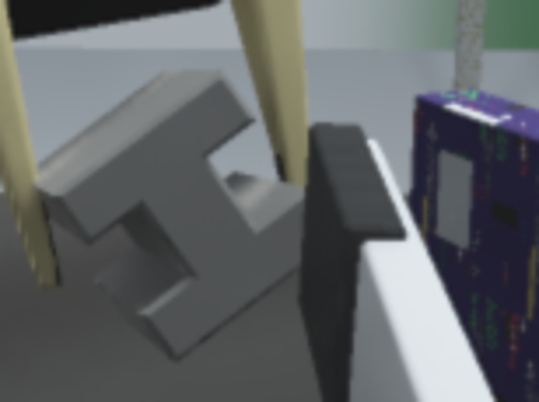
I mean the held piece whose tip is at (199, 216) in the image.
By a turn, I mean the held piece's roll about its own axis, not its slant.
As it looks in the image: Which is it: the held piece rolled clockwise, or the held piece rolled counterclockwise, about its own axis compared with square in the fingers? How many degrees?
26° counterclockwise
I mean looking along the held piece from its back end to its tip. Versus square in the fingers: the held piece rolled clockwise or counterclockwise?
clockwise
